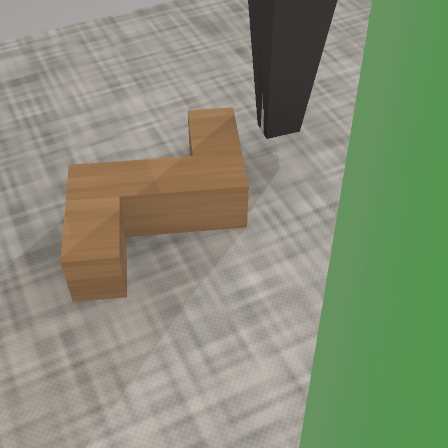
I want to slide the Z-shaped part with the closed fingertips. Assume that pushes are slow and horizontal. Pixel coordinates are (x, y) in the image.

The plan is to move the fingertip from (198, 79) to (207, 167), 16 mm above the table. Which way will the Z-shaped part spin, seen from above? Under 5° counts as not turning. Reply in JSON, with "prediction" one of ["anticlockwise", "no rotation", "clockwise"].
{"prediction": "clockwise"}
